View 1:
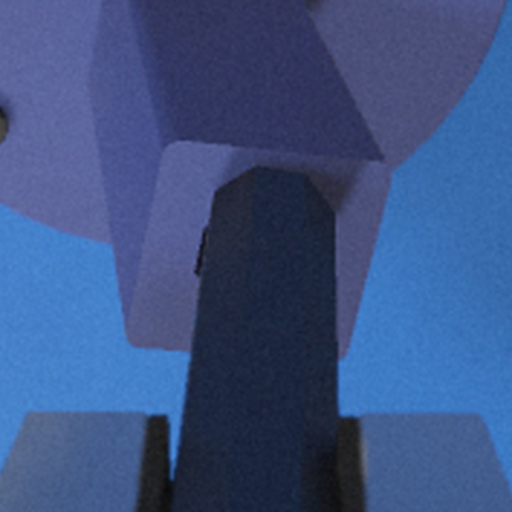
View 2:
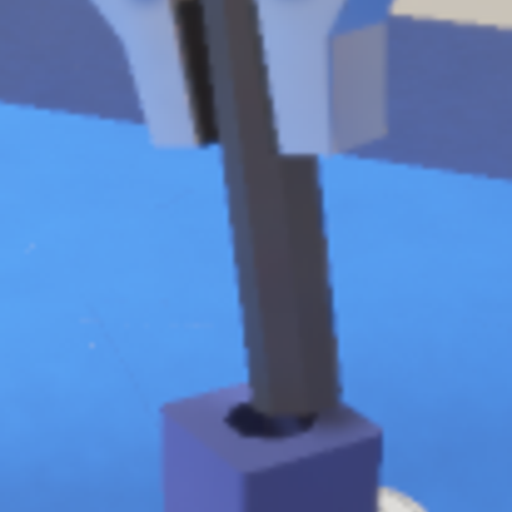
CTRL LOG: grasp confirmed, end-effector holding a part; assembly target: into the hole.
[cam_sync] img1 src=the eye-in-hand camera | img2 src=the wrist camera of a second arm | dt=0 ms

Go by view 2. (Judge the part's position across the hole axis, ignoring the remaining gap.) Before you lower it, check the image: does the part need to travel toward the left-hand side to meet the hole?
Yes
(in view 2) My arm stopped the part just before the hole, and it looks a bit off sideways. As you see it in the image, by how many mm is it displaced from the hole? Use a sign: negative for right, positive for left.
-3.7 mm
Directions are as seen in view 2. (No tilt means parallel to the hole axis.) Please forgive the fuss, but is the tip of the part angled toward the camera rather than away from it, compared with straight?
Yes
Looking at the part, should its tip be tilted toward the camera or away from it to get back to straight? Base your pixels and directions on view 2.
away
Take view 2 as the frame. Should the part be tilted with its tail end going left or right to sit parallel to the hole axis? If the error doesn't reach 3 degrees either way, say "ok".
right
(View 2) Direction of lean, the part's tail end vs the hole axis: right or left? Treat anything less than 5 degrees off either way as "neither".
left
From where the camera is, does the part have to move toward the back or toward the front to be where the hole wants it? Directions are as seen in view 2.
front
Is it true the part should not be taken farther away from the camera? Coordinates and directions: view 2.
Yes
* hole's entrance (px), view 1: (258, 255)
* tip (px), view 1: (270, 223)
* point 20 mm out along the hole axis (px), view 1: (297, 379)
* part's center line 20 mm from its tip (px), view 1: (263, 342)
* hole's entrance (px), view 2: (270, 418)
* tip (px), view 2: (297, 402)
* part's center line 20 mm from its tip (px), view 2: (281, 258)
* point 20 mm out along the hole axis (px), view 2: (272, 280)
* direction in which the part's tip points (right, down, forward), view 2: [0.10, 0.92, 0.37]
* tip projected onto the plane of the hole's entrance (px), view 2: (297, 411)
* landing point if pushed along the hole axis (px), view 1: (267, 216)
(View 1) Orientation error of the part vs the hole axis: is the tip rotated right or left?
right
